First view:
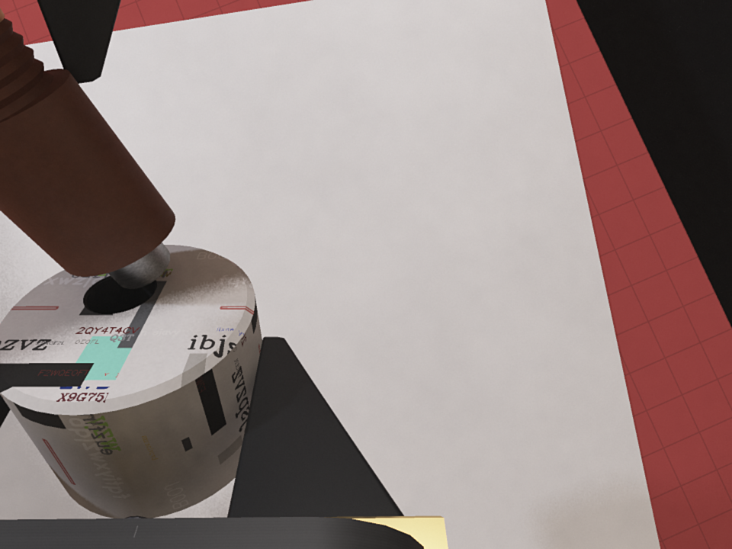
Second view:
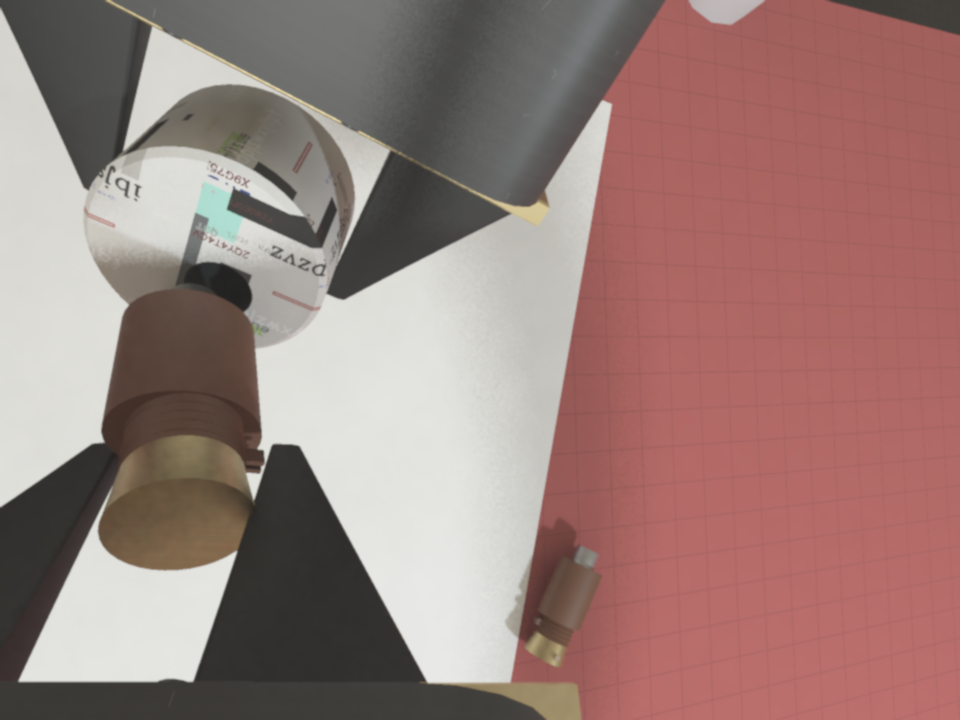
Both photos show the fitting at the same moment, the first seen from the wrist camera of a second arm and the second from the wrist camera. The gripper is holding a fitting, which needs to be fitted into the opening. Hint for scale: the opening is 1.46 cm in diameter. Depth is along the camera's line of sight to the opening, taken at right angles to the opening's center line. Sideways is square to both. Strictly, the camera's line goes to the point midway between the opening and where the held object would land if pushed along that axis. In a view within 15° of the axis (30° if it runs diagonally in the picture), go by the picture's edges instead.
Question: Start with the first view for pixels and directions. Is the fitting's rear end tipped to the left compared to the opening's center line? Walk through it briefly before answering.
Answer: Tip at [145, 268]
30 mm back along its center line: [51, 164]
If it were straight, that would be at [105, 145]
The difference has a component of 57.9 px to the left
At about 5.8 px/mm, that's 57.9 / 5.8 = 10.0 mm
Its rear end leans asin(10.0 / 30) = 19° that way, so its tip points to the right
So: yes
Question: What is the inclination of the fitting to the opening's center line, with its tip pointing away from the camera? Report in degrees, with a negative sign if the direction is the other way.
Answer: +1
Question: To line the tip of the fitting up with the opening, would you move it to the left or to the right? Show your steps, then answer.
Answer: Tip at [145, 268], opening at [120, 291]
Gap along the axis ≈ 2.2 mm
Pushed straight in, it lands at [148, 275]
Its miss has a component of 30.8 px to the right
Scale that way ≈ 4.74 px/mm
Offset = 30.8 / 4.74 = 6.5 mm
So: left
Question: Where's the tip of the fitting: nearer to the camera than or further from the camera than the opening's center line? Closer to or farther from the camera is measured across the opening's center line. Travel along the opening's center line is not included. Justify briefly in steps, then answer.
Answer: The first view: tip at [145, 268], opening at [120, 291]
The second view: tip at [191, 306], opening at [218, 290]
Let g be the gap along the axis, d the offset away from the first view's camera, and s the offset to the right in the first view
s ≈ 6.5 mm
In the first view it looks 3.5 mm out along the axis: 0.83 g + 0.56 d - 0.02 s = 3.5
In the second view it looks -3.2 mm across the axis (right is positive): 0.62 d - 0.79 s = -3.2
Solving: g = 2.3 mm, d = 3.1 mm
So: further
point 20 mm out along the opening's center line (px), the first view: [91, 214]
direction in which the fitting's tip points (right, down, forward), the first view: [0.27, 0.65, 0.71]
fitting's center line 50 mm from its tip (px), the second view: [184, 464]
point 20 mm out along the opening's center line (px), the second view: [186, 345]
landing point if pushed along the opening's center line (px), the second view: [195, 300]
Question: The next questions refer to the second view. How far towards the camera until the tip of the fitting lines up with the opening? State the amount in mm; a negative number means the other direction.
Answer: +6.5
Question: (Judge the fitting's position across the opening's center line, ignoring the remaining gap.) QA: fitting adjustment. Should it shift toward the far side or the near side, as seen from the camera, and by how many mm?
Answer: Near side, 6.5 mm
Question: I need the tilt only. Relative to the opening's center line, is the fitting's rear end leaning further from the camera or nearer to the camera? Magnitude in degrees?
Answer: nearer, 13 degrees
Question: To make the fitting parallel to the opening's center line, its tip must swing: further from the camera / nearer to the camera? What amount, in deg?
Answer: nearer, 13 degrees
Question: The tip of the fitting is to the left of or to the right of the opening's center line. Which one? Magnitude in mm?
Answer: left, 3.1 mm
